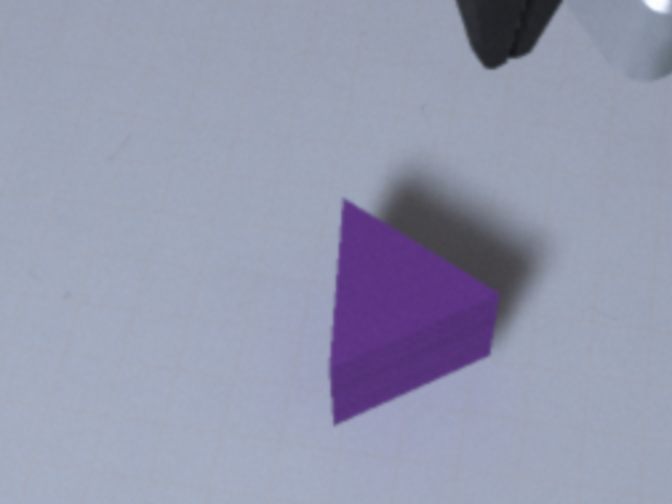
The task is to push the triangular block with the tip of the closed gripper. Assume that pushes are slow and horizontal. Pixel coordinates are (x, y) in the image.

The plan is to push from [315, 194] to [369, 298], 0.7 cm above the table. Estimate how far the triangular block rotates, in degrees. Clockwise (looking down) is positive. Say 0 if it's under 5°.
0
